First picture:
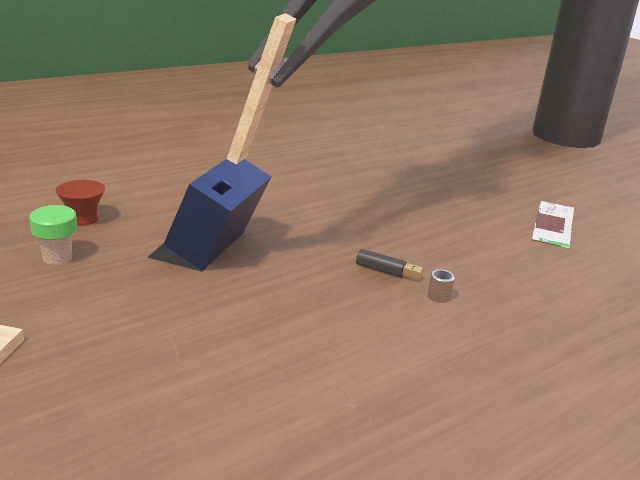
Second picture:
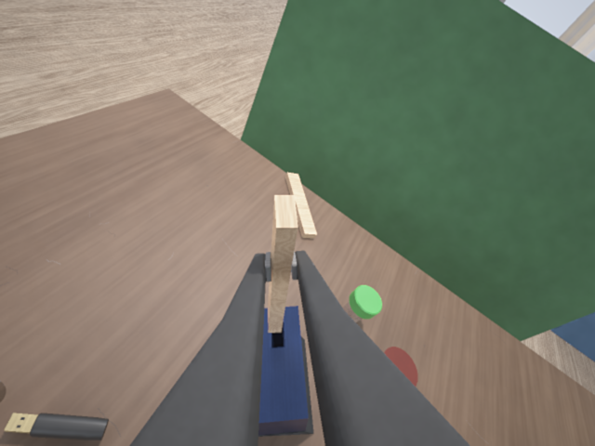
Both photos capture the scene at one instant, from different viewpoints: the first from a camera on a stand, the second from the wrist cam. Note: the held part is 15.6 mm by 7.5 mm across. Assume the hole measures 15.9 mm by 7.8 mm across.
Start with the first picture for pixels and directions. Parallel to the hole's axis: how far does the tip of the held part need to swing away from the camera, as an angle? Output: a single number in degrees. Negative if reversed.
+1

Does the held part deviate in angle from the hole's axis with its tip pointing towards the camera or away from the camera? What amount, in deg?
towards, 1 degree

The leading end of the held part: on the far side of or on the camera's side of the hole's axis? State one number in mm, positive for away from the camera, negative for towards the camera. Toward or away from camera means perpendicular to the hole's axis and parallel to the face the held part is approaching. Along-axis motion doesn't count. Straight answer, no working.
-0.2

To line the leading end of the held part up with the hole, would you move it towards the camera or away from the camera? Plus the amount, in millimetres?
away, 0.2 mm

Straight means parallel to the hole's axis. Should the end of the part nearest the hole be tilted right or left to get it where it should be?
left

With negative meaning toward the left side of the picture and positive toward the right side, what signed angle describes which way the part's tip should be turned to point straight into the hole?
-5°

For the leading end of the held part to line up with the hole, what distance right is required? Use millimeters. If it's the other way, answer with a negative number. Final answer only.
-0.8

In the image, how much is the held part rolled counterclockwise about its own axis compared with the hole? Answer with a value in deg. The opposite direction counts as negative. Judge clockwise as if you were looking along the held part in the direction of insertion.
0
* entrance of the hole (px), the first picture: (222, 186)
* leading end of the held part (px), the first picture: (236, 158)
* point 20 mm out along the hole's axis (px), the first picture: (233, 163)
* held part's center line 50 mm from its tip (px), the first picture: (260, 89)
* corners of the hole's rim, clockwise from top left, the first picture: (211, 187), (222, 179), (232, 185), (221, 194)
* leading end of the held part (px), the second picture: (274, 319)
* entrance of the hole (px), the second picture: (277, 334)
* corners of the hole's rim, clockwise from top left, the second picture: (270, 323), (282, 322), (283, 346), (271, 347)
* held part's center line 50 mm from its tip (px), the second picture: (278, 276)
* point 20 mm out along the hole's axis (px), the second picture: (275, 322)
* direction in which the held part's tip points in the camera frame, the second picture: [-0.10, 0.64, 0.76]
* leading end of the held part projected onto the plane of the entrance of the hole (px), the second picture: (276, 334)
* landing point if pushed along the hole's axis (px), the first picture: (223, 187)

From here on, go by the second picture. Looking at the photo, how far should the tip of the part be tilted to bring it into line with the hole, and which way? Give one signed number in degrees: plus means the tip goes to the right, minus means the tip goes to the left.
5°

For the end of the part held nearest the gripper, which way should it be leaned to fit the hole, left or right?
left
